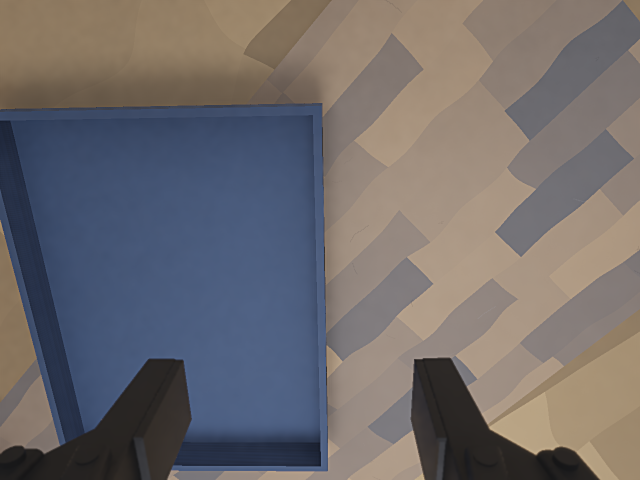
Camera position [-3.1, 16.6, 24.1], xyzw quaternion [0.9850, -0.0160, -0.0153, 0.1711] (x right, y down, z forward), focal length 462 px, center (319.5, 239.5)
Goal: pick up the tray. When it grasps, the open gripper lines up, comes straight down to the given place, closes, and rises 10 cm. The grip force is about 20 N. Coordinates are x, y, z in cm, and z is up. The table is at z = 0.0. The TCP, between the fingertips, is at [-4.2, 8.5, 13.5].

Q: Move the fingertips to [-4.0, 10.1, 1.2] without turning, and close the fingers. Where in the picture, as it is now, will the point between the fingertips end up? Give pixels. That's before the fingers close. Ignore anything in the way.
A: [318, 209]

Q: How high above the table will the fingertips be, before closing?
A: 1.2 cm

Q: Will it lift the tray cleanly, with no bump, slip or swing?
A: Yes.

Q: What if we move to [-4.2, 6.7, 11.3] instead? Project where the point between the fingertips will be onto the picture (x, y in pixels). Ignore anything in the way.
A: [306, 391]

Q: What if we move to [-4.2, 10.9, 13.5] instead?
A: [296, 312]

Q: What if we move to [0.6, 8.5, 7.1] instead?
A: [430, 285]

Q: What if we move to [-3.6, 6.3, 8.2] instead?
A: [327, 350]
